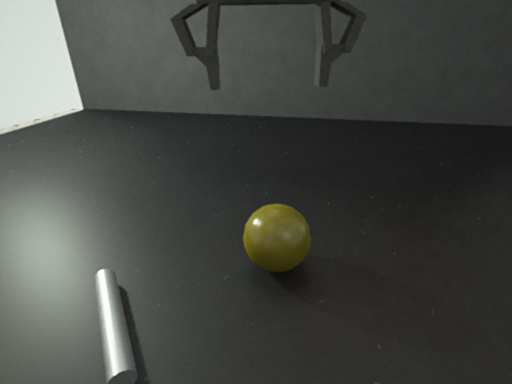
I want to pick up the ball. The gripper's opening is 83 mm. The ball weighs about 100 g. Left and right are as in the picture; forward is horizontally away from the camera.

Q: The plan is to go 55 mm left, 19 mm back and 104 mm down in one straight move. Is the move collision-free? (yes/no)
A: yes
